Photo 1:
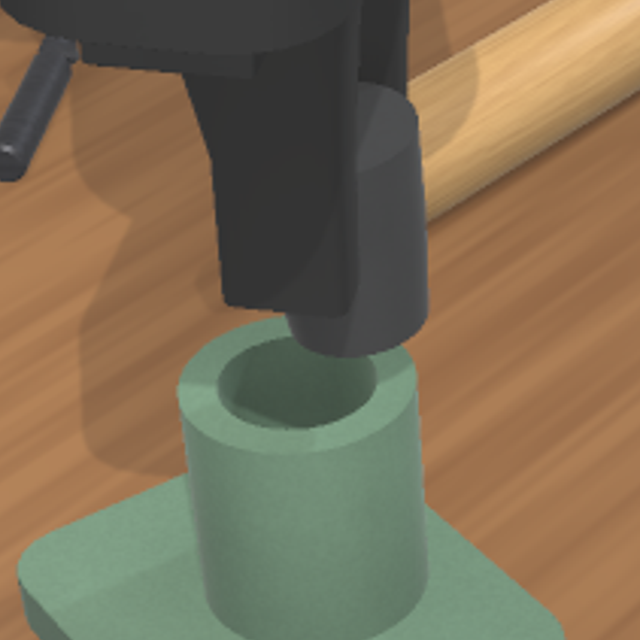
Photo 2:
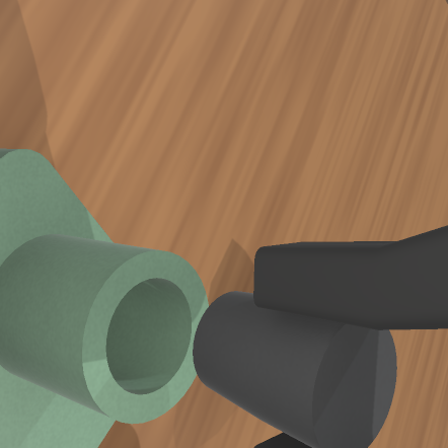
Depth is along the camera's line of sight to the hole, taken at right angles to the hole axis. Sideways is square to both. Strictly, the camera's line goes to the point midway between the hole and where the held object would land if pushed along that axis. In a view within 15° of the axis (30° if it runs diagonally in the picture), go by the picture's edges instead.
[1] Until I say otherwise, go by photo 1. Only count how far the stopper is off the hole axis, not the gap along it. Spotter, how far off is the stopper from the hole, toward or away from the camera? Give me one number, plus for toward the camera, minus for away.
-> +2.3 mm

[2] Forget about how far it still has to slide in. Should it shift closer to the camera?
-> No

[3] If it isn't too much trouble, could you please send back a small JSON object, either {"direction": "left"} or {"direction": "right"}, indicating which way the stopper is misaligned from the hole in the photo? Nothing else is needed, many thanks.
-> {"direction": "right"}

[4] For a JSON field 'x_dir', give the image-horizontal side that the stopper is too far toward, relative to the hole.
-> right

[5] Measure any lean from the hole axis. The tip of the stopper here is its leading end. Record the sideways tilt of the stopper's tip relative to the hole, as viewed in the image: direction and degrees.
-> Right, 4°

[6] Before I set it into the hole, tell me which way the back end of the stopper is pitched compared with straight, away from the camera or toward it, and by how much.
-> Toward the camera by 2°

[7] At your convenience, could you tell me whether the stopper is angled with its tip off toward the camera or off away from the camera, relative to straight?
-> Away
